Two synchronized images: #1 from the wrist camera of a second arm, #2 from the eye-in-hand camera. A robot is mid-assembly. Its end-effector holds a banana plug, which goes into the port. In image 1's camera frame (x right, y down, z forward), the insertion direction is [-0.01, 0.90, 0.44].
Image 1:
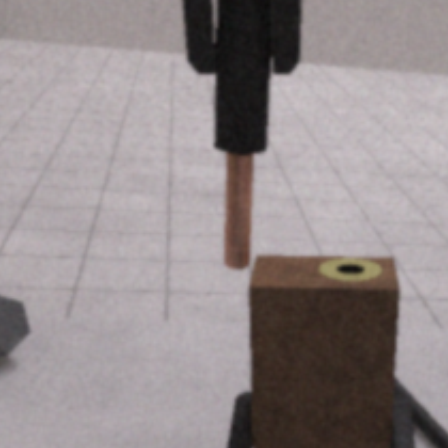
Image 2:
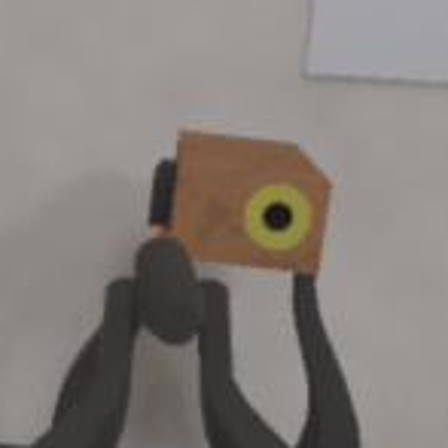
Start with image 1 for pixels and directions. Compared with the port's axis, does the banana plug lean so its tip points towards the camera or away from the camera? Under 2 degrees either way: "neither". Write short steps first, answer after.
If it were straight, the banana plug would be seen about 69° from end-on
It's seen about 69° from end-on
Its tail end leans 69 - 69 = 0°
=> neither
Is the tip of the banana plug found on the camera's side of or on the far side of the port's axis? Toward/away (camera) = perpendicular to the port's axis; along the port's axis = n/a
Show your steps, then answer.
Tip at (236, 266), port at (350, 269)
Gap along the axis ≈ 1.9 mm
Pushed straight in, it lands at (237, 278)
Its miss has a component of 9.7 px towards the camera
Scale that way ≈ 2.33 px/mm
Offset = 9.7 / 2.33 = 4.2 mm
=> camera's side
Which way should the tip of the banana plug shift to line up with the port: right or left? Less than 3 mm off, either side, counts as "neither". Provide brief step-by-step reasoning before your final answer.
Tip at (236, 266), port at (350, 269)
Gap along the axis ≈ 1.9 mm
Pushed straight in, it lands at (237, 278)
Its miss has a component of 113.4 px left
Scale that way ≈ 6.45 px/mm
Offset = 113.4 / 6.45 = 17.6 mm
=> right
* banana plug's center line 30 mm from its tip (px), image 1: (243, 59)
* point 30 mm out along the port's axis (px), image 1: (356, 70)
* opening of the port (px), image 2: (277, 216)
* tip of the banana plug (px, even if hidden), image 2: (156, 237)
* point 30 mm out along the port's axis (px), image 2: (298, 258)
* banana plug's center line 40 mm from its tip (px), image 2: (171, 305)
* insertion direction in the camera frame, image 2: [0.02, -0.19, 0.98]
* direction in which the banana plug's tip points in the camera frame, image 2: [-0.04, -0.19, 0.98]
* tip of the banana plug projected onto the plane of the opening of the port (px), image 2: (156, 235)
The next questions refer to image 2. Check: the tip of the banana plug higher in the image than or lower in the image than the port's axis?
lower
